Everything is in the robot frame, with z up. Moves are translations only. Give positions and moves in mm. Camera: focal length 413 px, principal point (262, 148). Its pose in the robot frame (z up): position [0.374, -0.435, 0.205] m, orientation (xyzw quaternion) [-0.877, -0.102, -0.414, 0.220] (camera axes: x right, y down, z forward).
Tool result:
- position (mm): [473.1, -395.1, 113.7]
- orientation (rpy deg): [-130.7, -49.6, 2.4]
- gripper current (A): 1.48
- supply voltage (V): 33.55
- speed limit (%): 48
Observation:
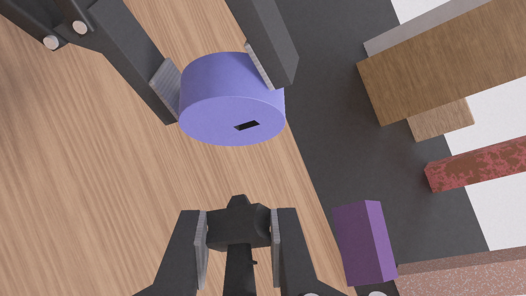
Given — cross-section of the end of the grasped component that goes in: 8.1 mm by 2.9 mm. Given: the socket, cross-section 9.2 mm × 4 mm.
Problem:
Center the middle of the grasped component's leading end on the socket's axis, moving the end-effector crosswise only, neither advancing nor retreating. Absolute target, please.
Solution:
[473.6, -395.1, 117.2]

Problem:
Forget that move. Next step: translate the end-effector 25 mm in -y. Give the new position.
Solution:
[473.1, -420.1, 113.7]
